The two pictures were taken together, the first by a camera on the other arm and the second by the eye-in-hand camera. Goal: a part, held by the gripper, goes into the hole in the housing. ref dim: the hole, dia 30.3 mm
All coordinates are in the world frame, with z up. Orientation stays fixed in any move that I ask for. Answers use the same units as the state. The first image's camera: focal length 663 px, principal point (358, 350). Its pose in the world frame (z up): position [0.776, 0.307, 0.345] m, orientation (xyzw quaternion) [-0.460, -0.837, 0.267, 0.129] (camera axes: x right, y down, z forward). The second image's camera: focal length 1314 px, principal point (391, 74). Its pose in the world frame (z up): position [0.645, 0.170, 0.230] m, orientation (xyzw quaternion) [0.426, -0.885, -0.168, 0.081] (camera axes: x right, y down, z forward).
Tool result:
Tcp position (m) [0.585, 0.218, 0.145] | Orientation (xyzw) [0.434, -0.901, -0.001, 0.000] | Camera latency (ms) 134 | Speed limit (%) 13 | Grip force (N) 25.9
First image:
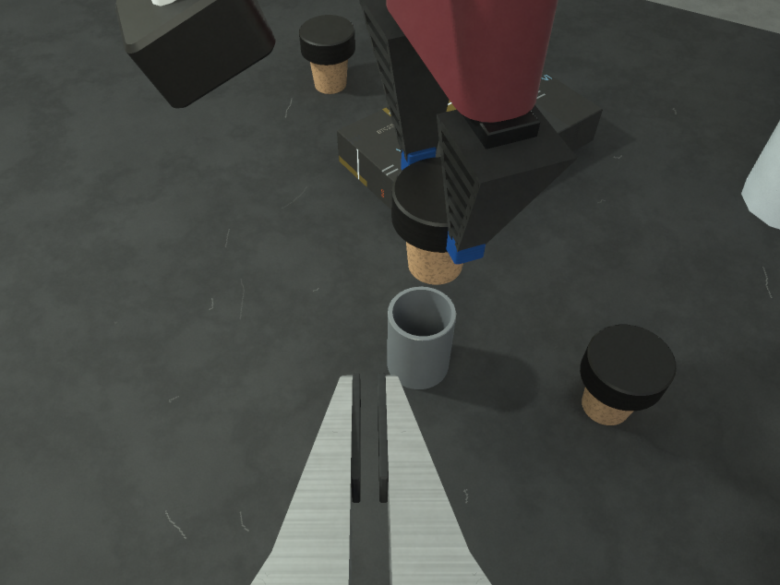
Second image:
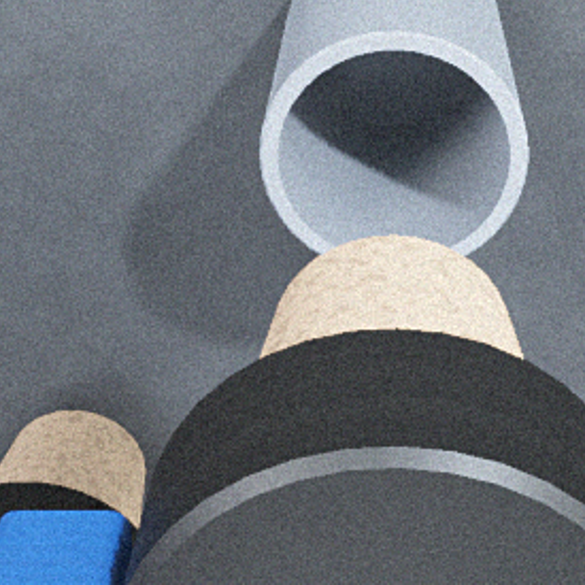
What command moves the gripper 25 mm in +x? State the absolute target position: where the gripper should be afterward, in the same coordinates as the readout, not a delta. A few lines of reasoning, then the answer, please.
Now at [0.585, 0.218, 0.145]
Move by [0.025, 0.000, 0.000]
x: 0.585 + 0.025 = 0.610
y: 0.218 + 0.000 = 0.218
z: 0.145 + 0.000 = 0.145
Answer: [0.610, 0.218, 0.145]

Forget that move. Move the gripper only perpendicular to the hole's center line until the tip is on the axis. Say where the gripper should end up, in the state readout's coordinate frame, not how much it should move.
[0.588, 0.215, 0.145]
